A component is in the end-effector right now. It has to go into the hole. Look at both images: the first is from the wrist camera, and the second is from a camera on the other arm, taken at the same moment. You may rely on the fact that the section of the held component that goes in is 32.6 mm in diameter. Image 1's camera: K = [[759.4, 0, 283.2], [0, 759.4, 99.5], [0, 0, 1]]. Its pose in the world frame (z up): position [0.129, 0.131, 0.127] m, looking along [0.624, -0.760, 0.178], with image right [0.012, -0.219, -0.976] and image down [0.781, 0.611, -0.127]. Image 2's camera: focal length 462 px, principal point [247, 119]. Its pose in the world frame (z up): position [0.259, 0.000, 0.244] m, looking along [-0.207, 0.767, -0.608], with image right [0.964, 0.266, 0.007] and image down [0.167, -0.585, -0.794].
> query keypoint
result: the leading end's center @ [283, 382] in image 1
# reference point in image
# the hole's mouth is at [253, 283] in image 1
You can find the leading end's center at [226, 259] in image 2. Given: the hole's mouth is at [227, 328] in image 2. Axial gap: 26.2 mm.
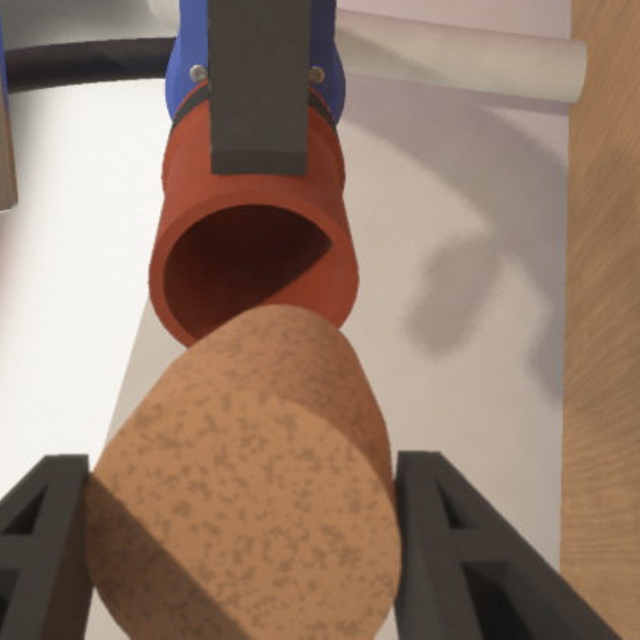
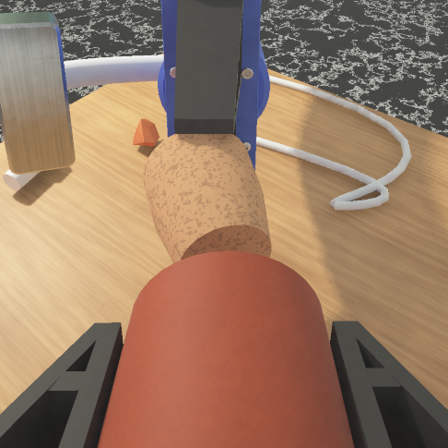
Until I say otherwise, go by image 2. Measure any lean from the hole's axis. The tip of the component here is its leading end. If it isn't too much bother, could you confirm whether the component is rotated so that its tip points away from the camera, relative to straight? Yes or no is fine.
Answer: Yes
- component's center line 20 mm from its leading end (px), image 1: [261, 456]
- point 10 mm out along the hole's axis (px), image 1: [254, 317]
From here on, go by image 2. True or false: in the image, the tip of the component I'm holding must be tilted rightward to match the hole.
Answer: False
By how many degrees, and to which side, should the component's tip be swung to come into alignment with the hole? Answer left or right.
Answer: 15 degrees, left
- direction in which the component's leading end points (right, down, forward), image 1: [0.14, -0.11, 0.99]
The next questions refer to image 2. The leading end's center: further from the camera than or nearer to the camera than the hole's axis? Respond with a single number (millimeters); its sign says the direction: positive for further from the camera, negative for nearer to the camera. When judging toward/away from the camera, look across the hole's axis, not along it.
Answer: +4.4
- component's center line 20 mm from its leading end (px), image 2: [208, 206]
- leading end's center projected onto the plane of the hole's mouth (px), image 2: [225, 344]
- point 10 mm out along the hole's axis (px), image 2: [227, 292]
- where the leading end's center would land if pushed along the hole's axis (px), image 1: [277, 281]
